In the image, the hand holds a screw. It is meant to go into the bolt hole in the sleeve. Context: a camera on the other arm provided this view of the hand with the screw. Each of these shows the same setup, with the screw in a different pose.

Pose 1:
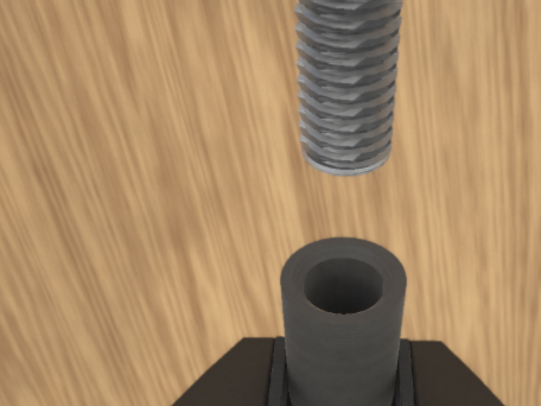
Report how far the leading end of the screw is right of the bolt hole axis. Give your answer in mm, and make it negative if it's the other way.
0.0

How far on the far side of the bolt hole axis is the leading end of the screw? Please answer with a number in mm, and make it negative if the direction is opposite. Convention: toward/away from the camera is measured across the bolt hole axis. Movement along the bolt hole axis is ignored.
0.0

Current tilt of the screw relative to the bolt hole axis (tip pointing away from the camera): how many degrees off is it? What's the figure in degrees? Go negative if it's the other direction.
0

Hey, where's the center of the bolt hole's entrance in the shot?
[343, 277]

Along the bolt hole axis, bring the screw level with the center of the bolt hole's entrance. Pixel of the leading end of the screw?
[343, 277]

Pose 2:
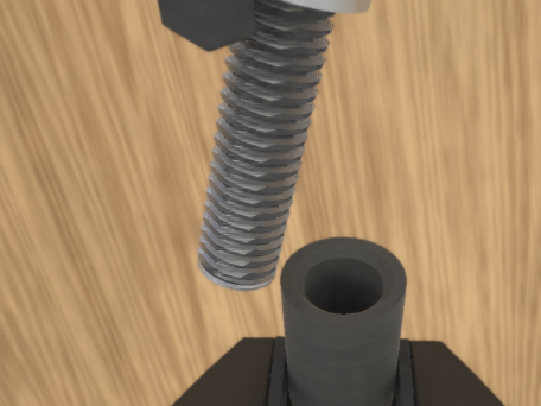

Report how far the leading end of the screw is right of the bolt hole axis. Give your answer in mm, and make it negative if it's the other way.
-13.4

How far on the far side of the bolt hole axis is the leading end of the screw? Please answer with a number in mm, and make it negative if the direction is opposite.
-0.4

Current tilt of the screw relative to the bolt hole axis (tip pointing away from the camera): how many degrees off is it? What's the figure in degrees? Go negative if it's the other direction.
-9

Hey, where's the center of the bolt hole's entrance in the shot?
[343, 277]

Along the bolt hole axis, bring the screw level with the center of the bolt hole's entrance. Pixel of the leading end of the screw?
[238, 285]

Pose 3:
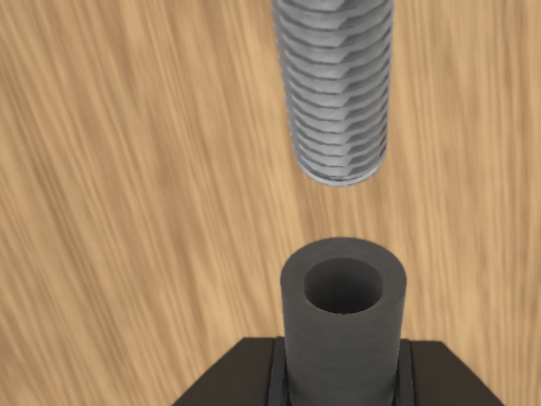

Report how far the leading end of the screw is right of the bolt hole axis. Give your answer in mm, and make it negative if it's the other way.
-0.6

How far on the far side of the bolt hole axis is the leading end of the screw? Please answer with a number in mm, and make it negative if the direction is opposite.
-1.4

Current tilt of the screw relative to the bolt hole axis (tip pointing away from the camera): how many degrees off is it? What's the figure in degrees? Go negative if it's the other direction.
19

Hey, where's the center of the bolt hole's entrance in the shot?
[343, 277]

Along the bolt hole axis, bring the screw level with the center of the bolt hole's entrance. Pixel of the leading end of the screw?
[338, 285]

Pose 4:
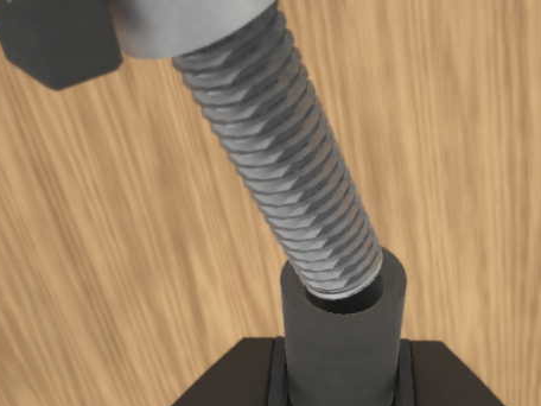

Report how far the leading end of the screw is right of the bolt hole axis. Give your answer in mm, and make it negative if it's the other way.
-0.1

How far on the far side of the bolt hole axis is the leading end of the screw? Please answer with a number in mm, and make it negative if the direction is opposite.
-6.0

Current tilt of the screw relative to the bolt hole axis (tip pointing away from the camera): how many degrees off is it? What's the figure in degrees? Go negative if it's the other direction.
6

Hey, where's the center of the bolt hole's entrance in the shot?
[343, 277]

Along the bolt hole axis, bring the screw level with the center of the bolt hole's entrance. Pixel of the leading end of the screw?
[342, 311]

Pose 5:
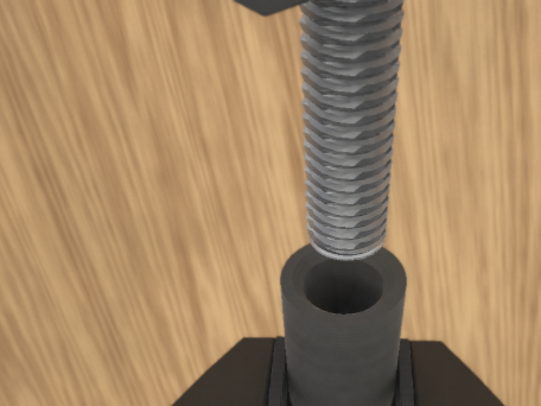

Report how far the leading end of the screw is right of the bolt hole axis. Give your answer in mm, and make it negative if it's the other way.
0.3

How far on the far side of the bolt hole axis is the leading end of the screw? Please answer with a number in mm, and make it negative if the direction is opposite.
1.6

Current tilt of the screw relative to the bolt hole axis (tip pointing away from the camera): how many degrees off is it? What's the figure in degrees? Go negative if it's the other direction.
0

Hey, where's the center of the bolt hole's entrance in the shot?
[343, 277]

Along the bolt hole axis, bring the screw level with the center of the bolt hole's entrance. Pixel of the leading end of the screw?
[345, 269]

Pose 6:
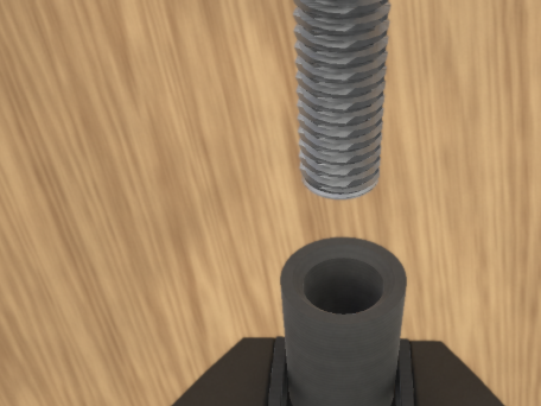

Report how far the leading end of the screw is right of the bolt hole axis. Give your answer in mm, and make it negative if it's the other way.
-0.6

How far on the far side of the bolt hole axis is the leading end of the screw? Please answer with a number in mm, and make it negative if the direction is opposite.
6.7

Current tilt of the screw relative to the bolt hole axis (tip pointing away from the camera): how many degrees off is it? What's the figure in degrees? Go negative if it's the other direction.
0

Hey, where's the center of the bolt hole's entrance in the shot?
[343, 277]

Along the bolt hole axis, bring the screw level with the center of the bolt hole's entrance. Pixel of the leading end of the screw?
[339, 243]

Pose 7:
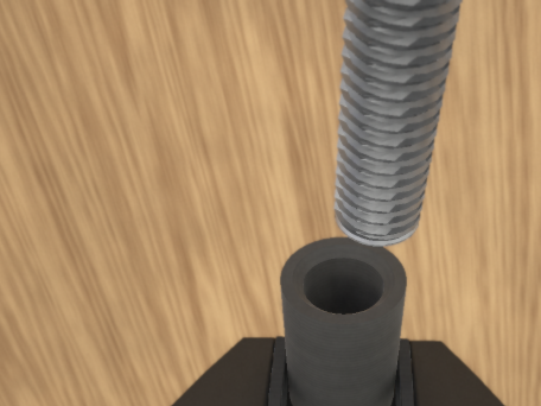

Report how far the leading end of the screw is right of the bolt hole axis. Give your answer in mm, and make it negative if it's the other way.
3.7

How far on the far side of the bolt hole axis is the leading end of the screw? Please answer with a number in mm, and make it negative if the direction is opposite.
-2.1

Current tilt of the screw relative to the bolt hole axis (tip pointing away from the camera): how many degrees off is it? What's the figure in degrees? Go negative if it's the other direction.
5

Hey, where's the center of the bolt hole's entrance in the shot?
[343, 277]

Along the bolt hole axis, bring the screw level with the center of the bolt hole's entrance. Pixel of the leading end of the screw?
[371, 290]
